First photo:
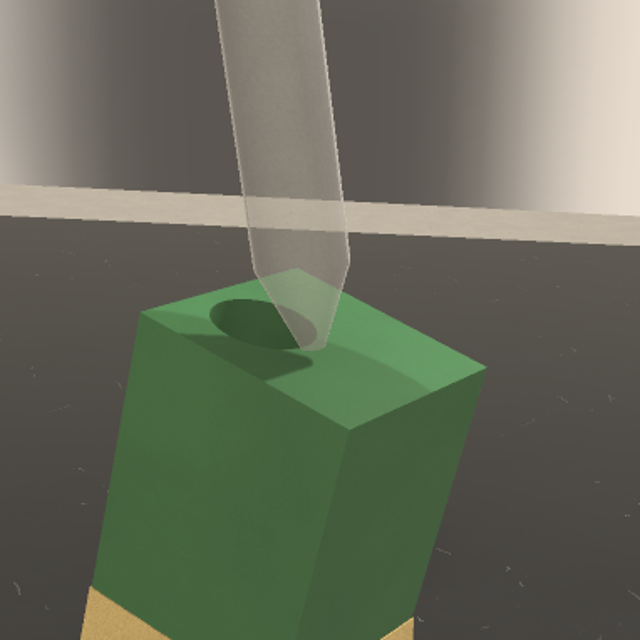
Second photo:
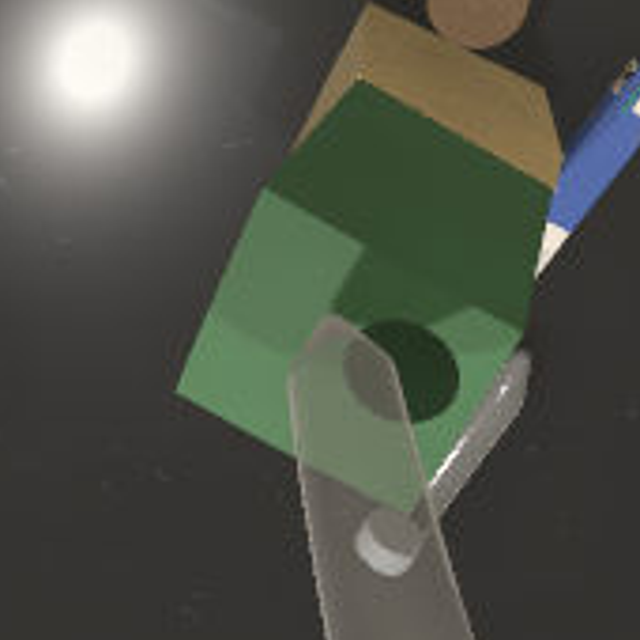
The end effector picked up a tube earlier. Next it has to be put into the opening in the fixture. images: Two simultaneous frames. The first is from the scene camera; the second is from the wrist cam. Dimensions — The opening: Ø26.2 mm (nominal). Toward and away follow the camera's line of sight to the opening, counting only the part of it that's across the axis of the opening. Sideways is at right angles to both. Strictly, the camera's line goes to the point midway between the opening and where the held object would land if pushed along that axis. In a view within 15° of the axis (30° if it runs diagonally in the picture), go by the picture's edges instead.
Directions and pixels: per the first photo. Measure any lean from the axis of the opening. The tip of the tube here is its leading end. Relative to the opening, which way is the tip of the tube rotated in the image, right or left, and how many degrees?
Right, 20 degrees
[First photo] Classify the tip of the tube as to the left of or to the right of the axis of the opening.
right
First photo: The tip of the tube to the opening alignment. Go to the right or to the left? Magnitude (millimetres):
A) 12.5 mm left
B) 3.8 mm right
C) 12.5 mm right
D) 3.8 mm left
A
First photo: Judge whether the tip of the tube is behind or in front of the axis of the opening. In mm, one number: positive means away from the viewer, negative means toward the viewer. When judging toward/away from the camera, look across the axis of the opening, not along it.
-13.8
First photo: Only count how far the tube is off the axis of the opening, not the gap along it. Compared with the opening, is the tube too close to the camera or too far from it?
Too close
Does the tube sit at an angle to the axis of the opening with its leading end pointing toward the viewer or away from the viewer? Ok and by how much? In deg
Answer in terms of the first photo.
9 deg toward
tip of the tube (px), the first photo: x=313, y=347
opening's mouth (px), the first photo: x=263, y=323
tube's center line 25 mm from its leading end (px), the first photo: x=299, y=243
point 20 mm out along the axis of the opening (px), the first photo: x=280, y=248
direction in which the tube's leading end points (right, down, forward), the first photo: [0.07, 0.94, 0.34]
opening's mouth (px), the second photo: x=401, y=373
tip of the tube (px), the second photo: x=332, y=325
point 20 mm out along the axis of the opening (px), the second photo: x=381, y=425
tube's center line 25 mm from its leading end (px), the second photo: x=345, y=400
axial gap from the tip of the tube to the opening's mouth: 3.2 mm
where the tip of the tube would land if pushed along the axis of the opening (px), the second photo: x=335, y=317
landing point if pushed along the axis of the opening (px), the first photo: x=310, y=359
